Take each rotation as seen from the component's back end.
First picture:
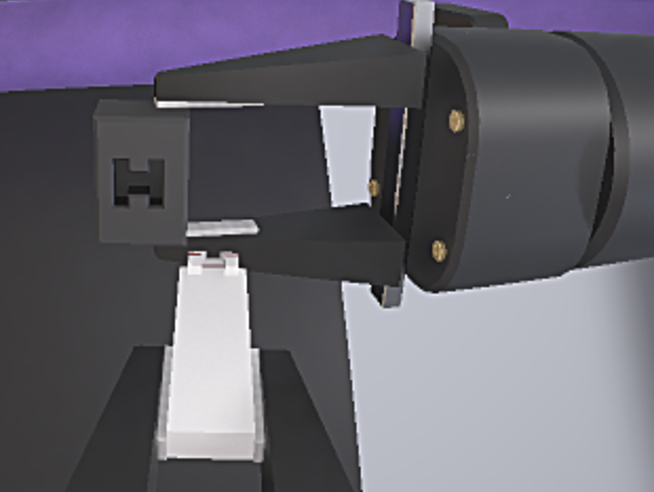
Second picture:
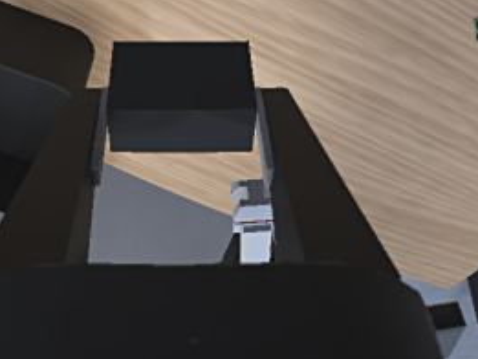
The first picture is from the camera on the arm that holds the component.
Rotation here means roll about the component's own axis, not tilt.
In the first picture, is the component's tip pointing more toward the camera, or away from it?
away

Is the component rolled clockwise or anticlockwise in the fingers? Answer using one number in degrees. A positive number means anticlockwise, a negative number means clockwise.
0
